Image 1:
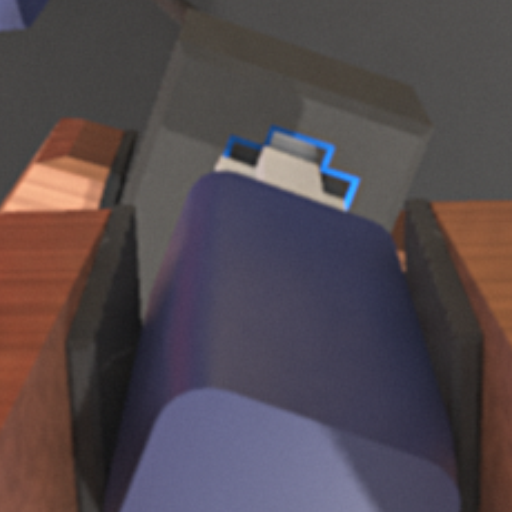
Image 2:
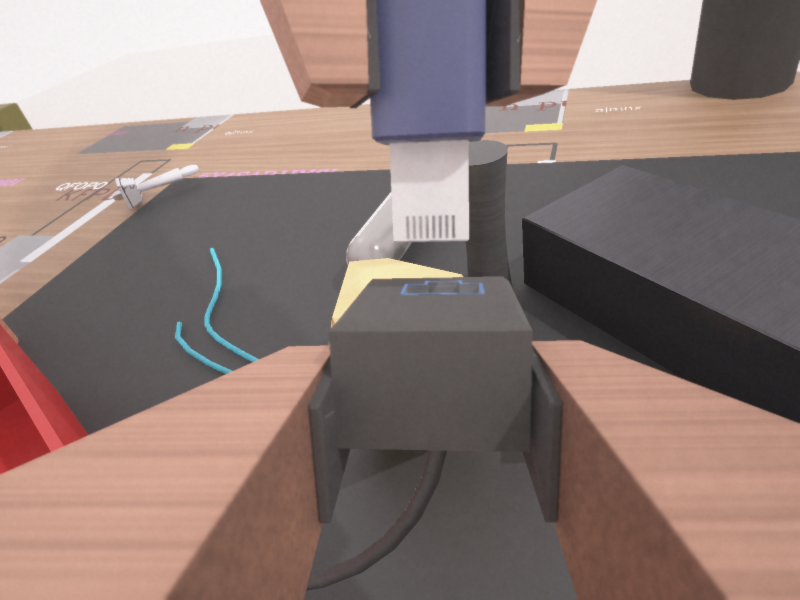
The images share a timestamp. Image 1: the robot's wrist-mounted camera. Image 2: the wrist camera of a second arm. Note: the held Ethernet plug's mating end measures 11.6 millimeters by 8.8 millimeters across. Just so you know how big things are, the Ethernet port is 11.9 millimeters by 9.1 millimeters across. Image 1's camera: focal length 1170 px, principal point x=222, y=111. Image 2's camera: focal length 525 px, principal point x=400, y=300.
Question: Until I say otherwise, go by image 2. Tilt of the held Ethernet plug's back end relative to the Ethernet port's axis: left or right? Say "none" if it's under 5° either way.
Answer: none
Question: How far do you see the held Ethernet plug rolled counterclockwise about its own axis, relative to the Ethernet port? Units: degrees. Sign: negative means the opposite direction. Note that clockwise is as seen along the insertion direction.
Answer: -1
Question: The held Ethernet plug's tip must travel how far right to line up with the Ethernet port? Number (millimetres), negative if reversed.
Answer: 1
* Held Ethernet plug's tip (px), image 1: x=269, y=210
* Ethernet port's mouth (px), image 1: x=280, y=194
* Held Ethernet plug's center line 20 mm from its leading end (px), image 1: x=271, y=305
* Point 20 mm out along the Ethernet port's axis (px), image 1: x=285, y=277
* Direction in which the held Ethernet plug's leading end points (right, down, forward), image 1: [0.03, -0.26, 0.97]
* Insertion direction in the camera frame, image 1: [0.03, -0.26, 0.97]
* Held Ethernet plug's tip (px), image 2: x=432, y=239
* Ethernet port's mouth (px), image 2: x=442, y=288
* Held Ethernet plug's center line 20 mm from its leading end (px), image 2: x=429, y=106
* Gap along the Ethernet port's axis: 8 mm
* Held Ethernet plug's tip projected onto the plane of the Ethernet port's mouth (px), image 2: x=433, y=287
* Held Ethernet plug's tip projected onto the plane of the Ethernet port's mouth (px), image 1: x=268, y=181
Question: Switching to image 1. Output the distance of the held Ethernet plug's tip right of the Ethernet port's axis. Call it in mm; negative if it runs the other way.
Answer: -1
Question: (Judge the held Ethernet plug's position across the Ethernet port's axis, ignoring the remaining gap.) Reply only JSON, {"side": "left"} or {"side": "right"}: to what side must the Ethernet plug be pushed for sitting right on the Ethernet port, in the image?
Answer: {"side": "right"}
